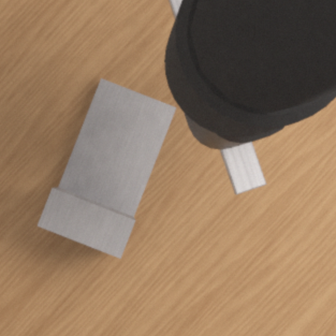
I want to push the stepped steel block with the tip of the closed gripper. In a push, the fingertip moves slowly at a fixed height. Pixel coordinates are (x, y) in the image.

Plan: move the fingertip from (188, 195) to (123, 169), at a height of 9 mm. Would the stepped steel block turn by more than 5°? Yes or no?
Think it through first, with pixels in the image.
In the image, it goes mostly left.
The center of mass is at (100, 190).
The push's line passes above the center of mass.
Pushing left, above the center of mass, turns it counterclockwise.
Answer: Yes
